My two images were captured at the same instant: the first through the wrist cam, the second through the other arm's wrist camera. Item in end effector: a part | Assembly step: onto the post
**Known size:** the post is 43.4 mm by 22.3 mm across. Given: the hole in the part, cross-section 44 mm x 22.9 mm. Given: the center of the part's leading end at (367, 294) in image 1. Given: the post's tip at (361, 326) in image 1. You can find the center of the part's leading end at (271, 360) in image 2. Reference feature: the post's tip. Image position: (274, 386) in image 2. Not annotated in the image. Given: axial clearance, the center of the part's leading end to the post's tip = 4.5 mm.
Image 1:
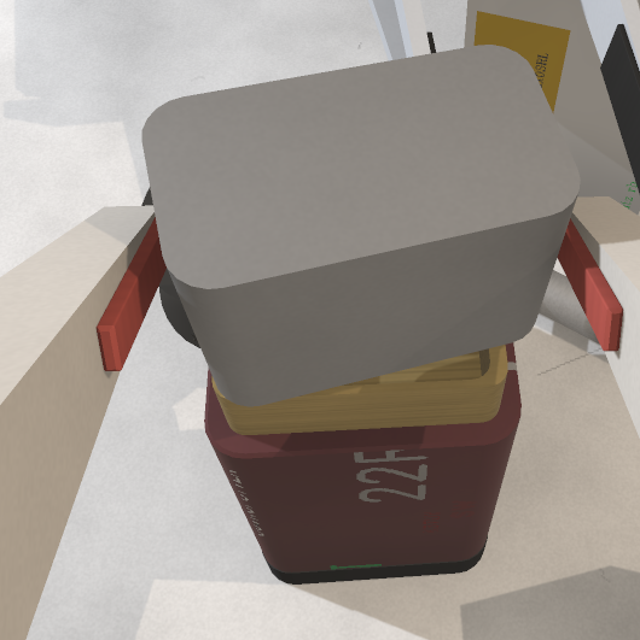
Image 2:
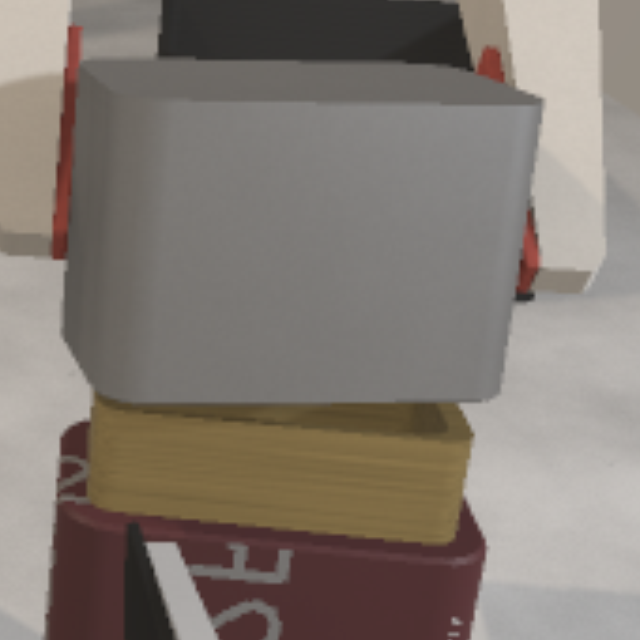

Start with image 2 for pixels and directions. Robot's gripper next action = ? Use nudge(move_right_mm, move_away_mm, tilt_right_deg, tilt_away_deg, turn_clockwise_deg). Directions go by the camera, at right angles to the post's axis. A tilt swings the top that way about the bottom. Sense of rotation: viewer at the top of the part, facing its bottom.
nudge(0.7, 3.1, 1, -3, 13)

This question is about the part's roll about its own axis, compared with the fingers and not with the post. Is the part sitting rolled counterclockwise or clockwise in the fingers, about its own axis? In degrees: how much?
Counterclockwise, 13°
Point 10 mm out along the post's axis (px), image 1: (358, 292)
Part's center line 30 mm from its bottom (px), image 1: (363, 175)
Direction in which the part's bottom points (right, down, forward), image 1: [-0.08, 0.48, 0.87]
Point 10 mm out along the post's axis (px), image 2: (284, 310)
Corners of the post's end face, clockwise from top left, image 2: (97, 334), (437, 365), (480, 445), (96, 408)
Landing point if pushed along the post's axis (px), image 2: (267, 395)
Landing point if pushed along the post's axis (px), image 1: (368, 309)
